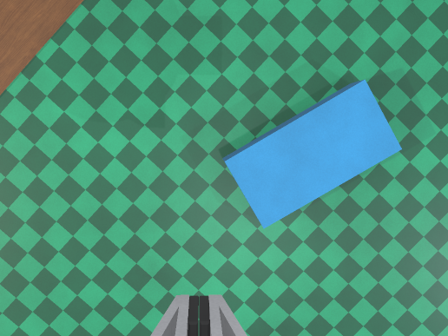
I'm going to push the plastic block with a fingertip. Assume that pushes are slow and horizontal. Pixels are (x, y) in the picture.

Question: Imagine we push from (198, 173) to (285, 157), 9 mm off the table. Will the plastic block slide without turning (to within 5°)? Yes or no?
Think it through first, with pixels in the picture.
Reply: In the picture, it goes mostly right.
The center of mass is at (308, 153).
The push's line passes through the center of mass.
Pushing right, through the center of mass, slides it with almost no turn.
Answer: Yes
